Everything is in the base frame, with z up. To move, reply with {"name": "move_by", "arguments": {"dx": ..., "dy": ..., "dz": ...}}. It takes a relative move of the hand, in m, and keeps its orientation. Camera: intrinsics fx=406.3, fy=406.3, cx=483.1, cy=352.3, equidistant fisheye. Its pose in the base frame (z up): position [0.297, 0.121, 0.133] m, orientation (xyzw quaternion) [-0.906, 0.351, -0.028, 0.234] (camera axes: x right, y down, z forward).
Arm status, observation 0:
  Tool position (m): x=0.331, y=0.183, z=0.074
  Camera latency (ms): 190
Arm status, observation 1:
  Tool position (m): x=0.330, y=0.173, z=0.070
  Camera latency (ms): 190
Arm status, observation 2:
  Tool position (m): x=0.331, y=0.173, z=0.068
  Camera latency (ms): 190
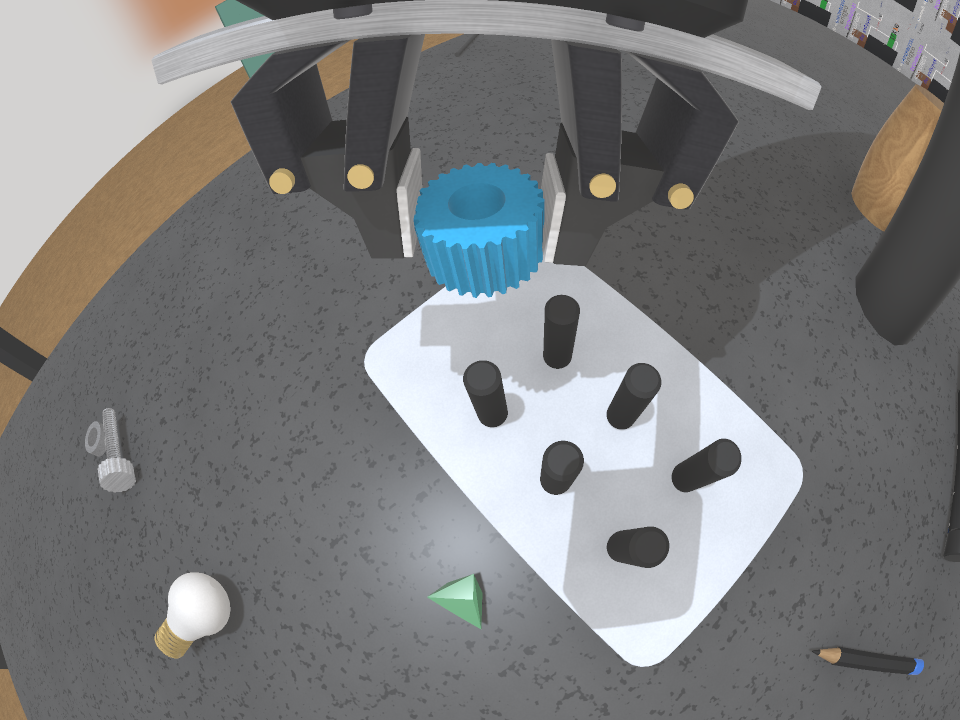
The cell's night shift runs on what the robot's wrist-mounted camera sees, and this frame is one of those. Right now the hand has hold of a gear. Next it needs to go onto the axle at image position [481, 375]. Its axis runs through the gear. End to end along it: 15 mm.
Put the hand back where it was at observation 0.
{"name": "move_by", "arguments": {"dx": 0.000, "dy": 0.010, "dz": 0.006}}
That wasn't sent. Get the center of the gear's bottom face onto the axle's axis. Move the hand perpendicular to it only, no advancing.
{"name": "move_by", "arguments": {"dx": -0.014, "dy": -0.009, "dz": 0.000}}
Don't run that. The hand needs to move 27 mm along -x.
{"name": "move_by", "arguments": {"dx": -0.027, "dy": 0.000, "dz": 0.000}}
